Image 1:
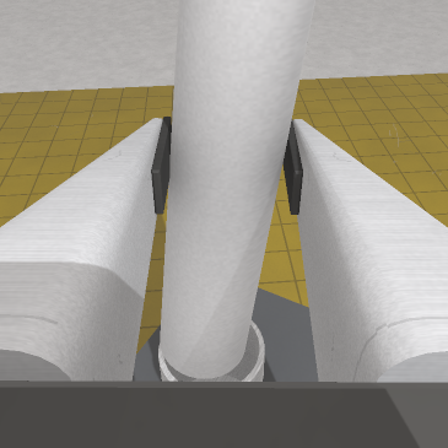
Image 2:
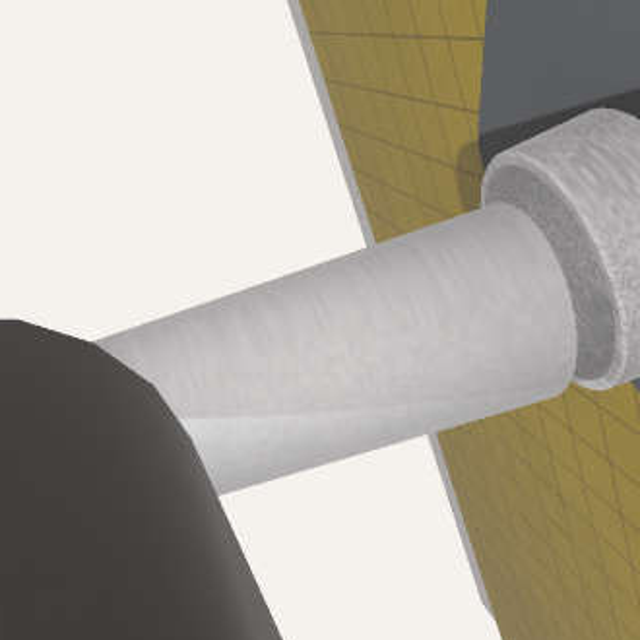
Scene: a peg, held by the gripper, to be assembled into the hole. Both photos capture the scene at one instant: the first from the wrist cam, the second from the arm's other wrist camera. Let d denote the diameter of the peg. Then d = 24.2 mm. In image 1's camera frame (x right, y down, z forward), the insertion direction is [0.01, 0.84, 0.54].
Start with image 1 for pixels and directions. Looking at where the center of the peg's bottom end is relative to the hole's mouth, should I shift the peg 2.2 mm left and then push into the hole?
No. That move goes the wrong way. Swing the peg's back end 7 degrees left, pivoting on its tip. Shift the peg 2.2 mm right. Then guide it straight in.
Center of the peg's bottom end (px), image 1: (203, 339)
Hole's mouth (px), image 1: (211, 346)
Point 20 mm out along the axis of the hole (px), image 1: (209, 298)
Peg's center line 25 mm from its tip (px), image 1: (211, 277)
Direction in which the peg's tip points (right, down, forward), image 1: [-0.11, 0.83, 0.54]
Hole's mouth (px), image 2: (543, 274)
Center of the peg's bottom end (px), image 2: (519, 302)
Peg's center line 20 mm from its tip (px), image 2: (351, 355)
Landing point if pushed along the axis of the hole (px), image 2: (546, 290)
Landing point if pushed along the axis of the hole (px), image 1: (203, 346)

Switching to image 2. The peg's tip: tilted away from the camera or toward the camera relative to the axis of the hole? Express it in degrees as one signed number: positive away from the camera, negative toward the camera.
4

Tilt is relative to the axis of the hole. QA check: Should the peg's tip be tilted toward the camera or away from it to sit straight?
The tip should be tilted 4° toward the camera.
